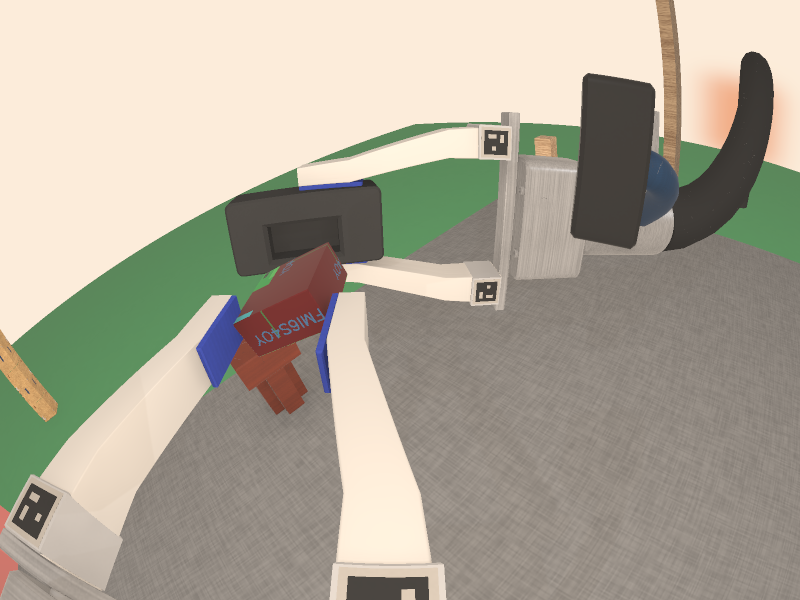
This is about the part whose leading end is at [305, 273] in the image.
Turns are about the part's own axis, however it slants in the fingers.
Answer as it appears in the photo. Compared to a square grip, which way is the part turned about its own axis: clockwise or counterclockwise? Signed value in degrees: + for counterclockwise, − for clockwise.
+24
